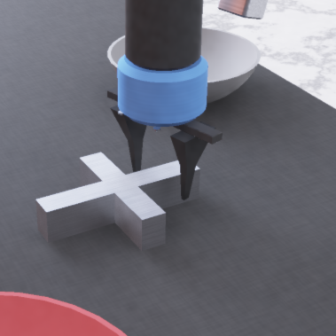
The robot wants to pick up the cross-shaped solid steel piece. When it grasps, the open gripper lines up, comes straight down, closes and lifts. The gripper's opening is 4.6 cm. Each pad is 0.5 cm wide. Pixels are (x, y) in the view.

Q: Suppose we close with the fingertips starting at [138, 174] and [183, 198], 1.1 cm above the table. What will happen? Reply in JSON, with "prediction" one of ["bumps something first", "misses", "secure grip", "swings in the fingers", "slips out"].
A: {"prediction": "swings in the fingers"}
